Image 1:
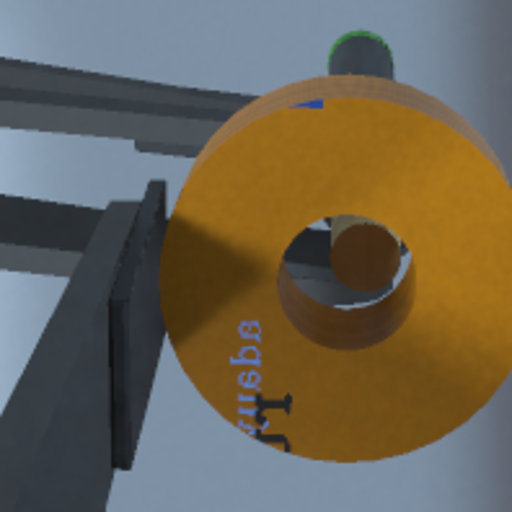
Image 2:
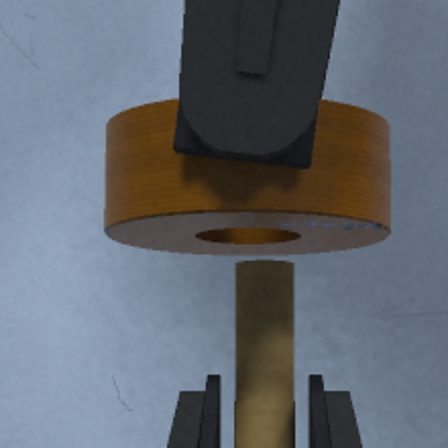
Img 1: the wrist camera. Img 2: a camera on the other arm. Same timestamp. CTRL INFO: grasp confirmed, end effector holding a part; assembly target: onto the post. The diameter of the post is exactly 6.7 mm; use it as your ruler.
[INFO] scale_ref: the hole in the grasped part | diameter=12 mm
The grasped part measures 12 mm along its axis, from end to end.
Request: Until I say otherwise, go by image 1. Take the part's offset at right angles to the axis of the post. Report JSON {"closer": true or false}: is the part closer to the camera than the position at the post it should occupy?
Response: {"closer": true}
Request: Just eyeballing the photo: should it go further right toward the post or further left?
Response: It should go further right.
